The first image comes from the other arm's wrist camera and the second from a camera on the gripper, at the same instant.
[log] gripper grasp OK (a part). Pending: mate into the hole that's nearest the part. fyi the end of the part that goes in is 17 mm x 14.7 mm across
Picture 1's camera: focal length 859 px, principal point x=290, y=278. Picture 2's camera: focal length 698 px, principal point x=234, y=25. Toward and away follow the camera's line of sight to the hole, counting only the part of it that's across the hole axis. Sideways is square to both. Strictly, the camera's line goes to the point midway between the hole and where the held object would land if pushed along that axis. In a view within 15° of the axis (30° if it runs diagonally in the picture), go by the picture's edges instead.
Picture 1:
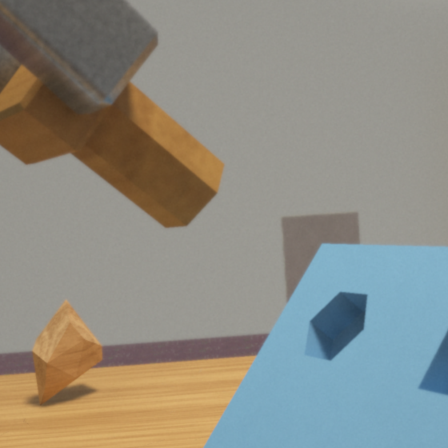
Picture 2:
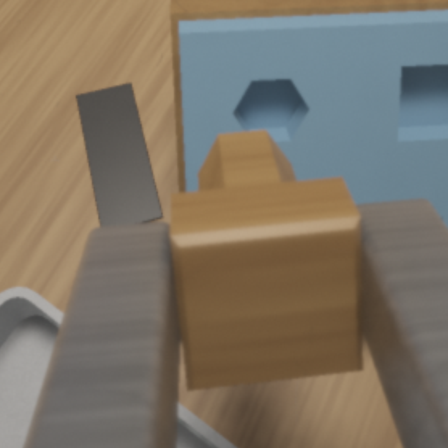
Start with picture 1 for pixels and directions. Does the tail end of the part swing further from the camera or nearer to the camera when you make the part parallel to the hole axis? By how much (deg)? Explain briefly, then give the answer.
If it were straight, the part would be seen about 69° from end-on
It's seen about 69° from end-on
Its tail end leans 69 - 69 = 0°
So: 0 deg
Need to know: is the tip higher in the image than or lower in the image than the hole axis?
higher
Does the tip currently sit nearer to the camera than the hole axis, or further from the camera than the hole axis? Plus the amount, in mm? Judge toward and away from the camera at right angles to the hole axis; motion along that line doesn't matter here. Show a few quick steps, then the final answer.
Picture 1: tip at x=194, y=196, hole at x=335, y=325
Picture 2: tip at x=244, y=169, hole at x=271, y=111
Let g be the gap along the axis, d the offset away from picture 1's camera, and s the offset downward in picture 1
s ≈ -1.7 mm
In picture 1 it looks 36.8 mm out along the axis: 0.83 g + 0.55 d = 36.8
In picture 2 it looks -7.8 mm across the axis (right is positive): -0.82 d - 0.58 s = -7.8
Solving: g = 37.2 mm, d = 10.7 mm
So: further, 10.7 mm
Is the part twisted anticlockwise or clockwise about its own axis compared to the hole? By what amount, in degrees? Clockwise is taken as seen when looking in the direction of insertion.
anticlockwise, 3 deg
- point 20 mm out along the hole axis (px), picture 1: x=268, y=269
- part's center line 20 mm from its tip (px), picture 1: x=115, y=130
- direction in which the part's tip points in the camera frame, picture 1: [0.67, 0.56, 0.49]
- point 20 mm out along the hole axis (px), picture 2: x=283, y=149
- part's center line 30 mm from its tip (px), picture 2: x=264, y=272
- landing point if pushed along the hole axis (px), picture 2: x=229, y=92
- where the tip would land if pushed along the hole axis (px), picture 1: x=319, y=300
